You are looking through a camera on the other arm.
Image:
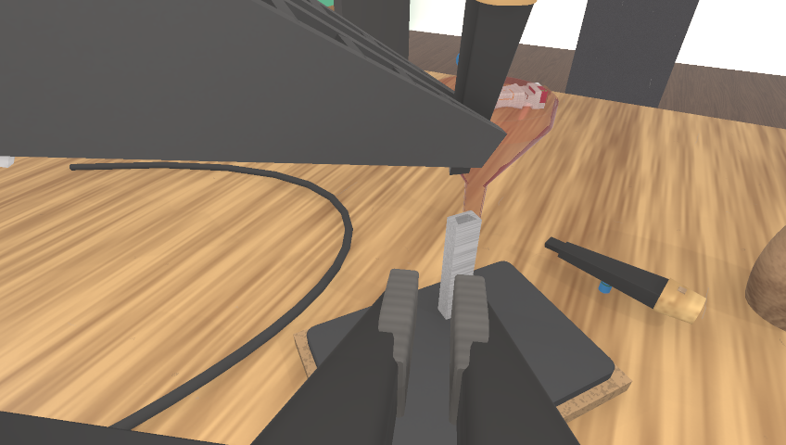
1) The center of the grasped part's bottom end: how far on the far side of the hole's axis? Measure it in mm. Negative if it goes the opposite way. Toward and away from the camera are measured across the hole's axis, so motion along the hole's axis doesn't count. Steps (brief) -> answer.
Bottom at (457, 171), hole at (464, 218)
Gap along the axis ≈ 19.9 mm
Pushed straight in, it lands at (451, 221)
Its miss has a component of 4.3 px closer to the camera
Scale that way ≈ 1.67 px/mm
Offset = 4.3 / 1.67 = 2.6 mm
Final answer: -2.6

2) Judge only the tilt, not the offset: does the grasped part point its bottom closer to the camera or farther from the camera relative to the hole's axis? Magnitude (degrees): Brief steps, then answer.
If it were straight, the grasped part would be seen about 61° from end-on
It's seen about 52° from end-on
Its top leans 61 - 52 = 9° closer to the camera, so its bottom points farther from the camera
Final answer: 9° farther

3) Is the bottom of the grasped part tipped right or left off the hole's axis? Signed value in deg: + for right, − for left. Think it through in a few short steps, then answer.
Bottom at (457, 171)
30 mm back along its center line: (478, 83)
If it were straight, that would be at (467, 75)
The difference has a component of 11.9 px right
At about 3.74 px/mm, that's 11.9 / 3.74 = 3.2 mm
Its top leans asin(3.2 / 30) = 6° that way, so its bottom points left
Final answer: -6

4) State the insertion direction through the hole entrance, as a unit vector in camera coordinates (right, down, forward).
[0.00, 0.81, 0.59]

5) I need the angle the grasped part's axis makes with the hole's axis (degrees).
11
